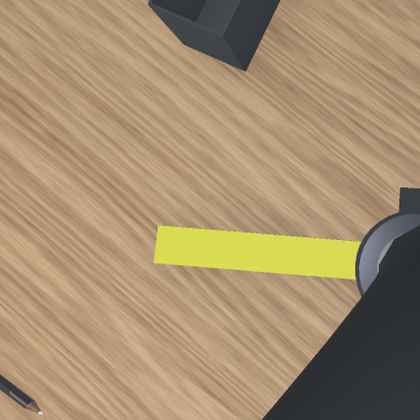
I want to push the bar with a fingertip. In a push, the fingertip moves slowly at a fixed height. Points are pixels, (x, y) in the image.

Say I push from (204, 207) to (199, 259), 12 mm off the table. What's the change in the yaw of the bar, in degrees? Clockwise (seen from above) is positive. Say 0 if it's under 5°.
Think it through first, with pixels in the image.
In the image, it goes mostly down.
The center of mass is at (268, 252).
The push's line passes left of the center of mass.
Pushing down, left of the center of mass, turns it counterclockwise.
Answer: -17
